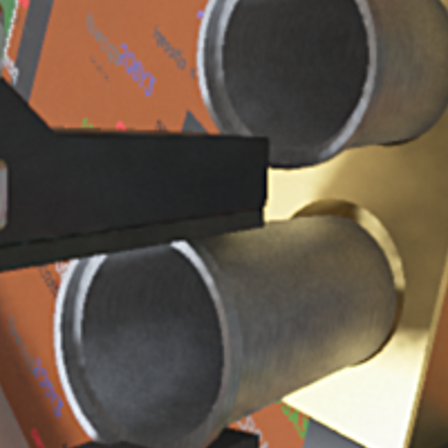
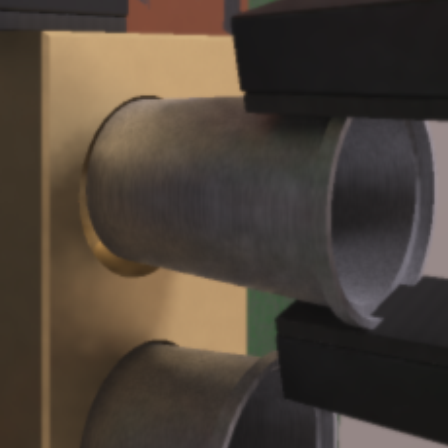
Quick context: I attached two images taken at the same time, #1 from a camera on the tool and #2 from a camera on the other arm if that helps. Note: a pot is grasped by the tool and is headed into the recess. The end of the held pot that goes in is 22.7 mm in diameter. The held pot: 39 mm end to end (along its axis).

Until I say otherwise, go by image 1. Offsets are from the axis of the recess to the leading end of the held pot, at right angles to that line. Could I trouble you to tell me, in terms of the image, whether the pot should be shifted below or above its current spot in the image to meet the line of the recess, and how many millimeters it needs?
Above, 1.0 mm
